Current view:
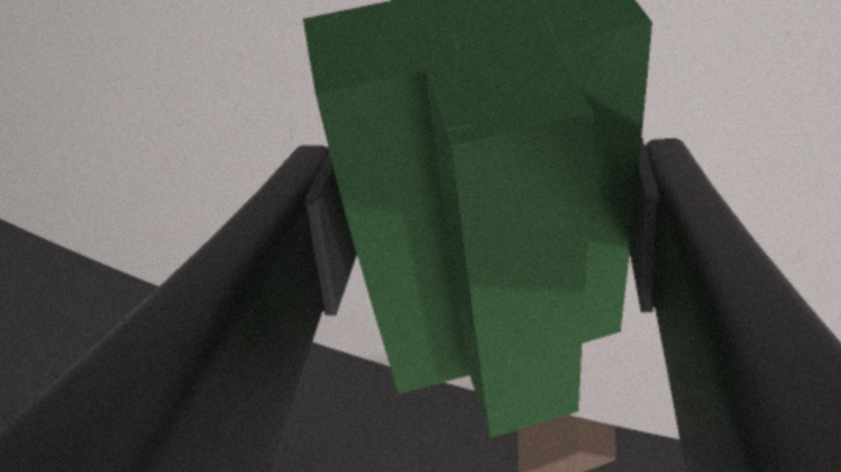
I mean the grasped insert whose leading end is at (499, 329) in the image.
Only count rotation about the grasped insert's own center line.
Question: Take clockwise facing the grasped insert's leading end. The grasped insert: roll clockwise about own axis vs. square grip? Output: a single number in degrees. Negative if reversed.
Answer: 18

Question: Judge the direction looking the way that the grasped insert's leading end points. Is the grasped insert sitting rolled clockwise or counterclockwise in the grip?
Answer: counterclockwise

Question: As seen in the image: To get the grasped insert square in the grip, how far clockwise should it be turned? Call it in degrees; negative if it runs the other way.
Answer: 18
